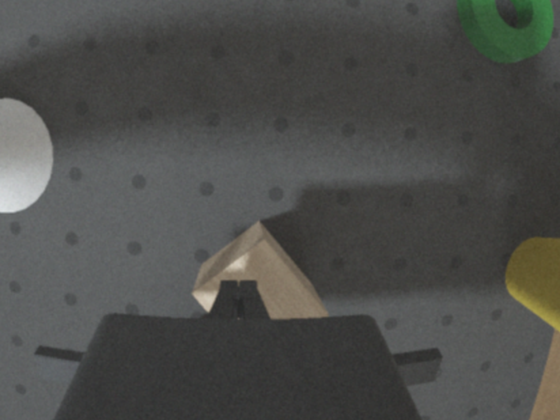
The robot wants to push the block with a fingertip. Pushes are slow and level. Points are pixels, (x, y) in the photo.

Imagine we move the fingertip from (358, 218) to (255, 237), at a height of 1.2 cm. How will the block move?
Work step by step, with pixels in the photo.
In the photo, it goes mostly left.
The center of mass is at (258, 288). Projected to the push's height, it's at (257, 280).
The push's line passes above the center of mass.
Pushing left, above the center of mass, turns it counterclockwise.
Answer: It slides, and turns counterclockwise by about 40° (seen from above).
